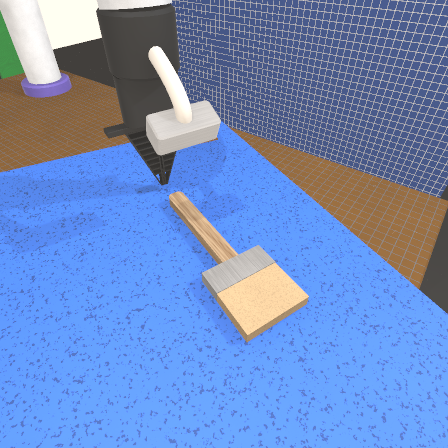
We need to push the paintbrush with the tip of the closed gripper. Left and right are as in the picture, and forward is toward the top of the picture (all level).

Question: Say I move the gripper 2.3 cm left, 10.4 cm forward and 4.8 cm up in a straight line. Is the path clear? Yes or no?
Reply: Yes
